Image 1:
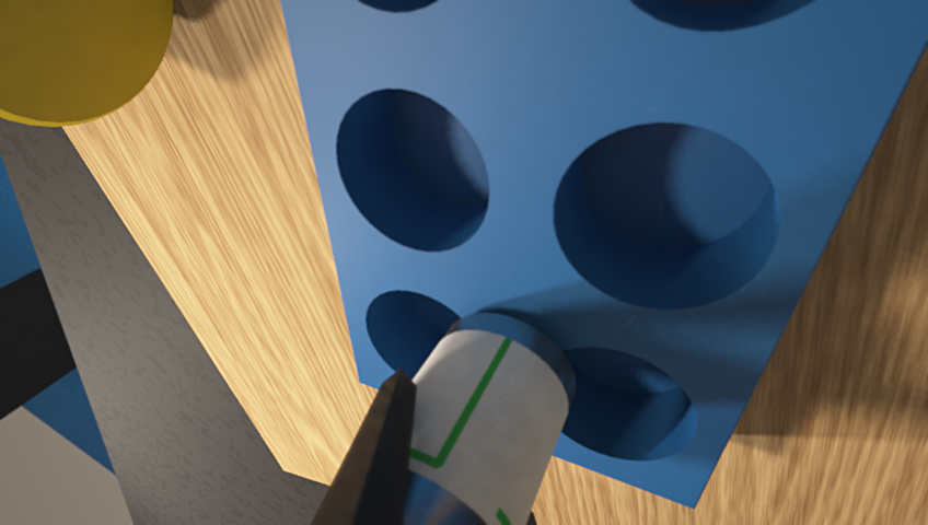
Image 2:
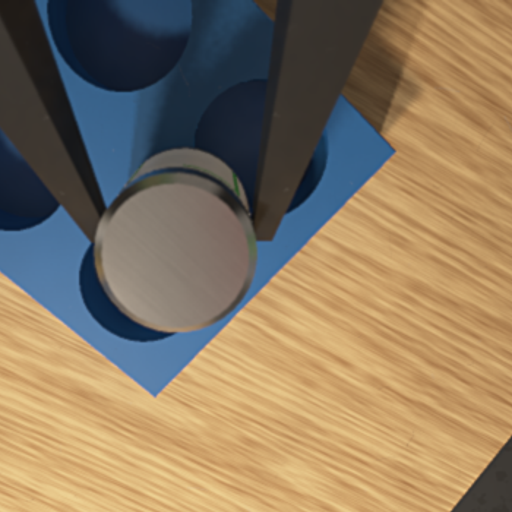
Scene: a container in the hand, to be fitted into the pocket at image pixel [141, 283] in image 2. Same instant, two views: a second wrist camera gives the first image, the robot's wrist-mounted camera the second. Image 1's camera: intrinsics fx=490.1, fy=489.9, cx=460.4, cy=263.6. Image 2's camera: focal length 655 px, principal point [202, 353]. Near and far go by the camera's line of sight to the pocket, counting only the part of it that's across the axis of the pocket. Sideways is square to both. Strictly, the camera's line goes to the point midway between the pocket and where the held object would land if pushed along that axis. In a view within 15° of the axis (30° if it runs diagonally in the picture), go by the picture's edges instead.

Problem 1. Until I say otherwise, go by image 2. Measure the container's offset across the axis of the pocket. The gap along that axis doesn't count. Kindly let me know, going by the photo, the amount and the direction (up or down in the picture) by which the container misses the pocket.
Up, 23.8 mm
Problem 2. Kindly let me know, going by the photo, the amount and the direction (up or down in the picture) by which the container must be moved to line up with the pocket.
Down, 23.8 mm
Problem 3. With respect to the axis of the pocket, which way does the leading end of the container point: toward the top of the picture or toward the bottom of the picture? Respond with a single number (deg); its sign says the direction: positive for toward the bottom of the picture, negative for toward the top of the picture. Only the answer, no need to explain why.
-1.9
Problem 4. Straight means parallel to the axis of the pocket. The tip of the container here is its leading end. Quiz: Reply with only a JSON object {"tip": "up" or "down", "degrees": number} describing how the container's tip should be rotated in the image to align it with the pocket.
{"tip": "down", "degrees": 1.9}
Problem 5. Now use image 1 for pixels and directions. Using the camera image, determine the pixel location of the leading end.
[509, 362]
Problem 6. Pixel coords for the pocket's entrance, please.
[423, 345]
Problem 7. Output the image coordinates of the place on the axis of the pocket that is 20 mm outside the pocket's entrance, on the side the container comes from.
[387, 395]
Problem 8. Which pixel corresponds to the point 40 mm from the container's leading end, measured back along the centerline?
[439, 492]
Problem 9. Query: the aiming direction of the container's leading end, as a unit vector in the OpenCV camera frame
[0.44, -0.55, 0.71]
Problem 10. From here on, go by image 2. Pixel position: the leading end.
[185, 208]
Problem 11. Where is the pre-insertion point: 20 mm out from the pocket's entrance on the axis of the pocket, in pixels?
[134, 301]
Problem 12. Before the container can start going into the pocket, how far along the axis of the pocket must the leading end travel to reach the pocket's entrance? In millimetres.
0.7 mm
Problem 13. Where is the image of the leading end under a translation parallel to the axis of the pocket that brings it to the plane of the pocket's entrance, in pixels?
[185, 208]
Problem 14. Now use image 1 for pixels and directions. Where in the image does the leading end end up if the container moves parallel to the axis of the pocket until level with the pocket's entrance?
[510, 360]
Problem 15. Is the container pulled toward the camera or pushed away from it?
pulled
